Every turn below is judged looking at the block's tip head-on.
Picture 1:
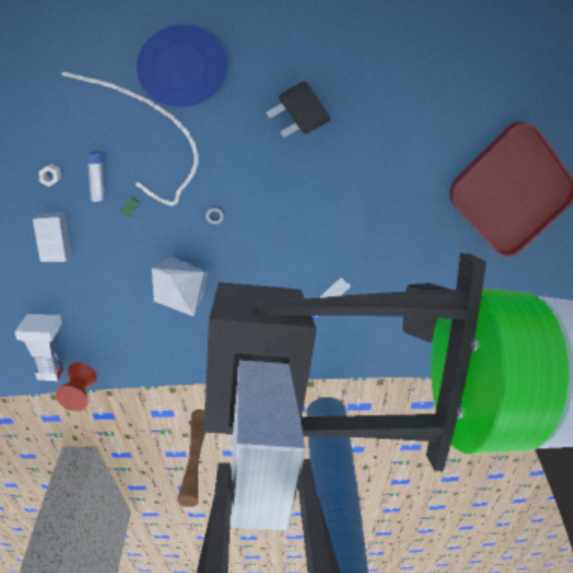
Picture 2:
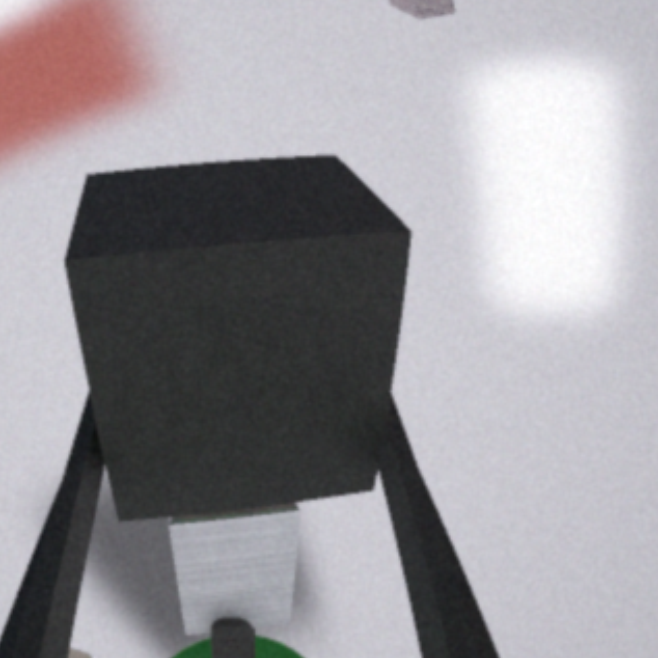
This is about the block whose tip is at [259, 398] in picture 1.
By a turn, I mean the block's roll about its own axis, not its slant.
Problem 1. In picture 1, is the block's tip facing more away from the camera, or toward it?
away
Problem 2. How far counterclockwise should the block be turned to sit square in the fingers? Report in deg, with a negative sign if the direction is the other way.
-8.0
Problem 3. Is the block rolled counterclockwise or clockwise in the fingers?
counterclockwise
